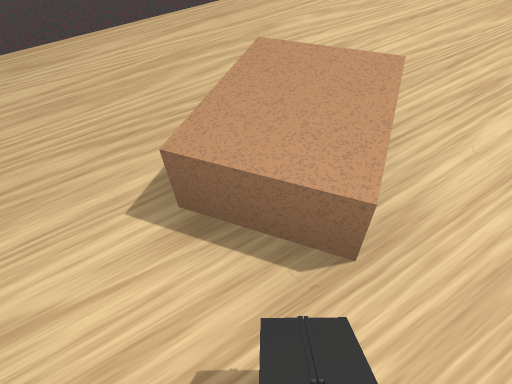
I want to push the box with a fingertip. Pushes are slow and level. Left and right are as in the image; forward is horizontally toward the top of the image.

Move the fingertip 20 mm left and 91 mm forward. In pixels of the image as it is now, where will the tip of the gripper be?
(243, 140)

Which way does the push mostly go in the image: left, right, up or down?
up

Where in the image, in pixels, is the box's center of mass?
(297, 127)

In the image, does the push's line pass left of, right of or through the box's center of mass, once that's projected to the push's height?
Left of it

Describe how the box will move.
It slides, and turns clockwise by about 15° (seen from above).
